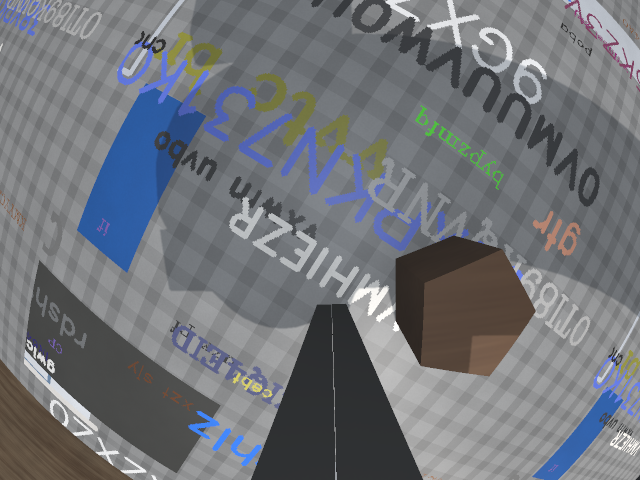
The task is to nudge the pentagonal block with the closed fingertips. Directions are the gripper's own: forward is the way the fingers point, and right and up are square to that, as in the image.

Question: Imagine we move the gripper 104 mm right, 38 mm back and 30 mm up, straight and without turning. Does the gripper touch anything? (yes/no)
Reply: yes

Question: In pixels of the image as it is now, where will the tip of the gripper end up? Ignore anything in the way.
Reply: (613, 289)
